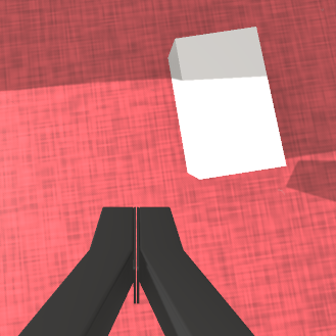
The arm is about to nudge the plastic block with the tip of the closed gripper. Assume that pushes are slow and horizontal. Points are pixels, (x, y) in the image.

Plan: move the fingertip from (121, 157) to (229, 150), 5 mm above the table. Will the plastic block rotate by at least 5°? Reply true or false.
true
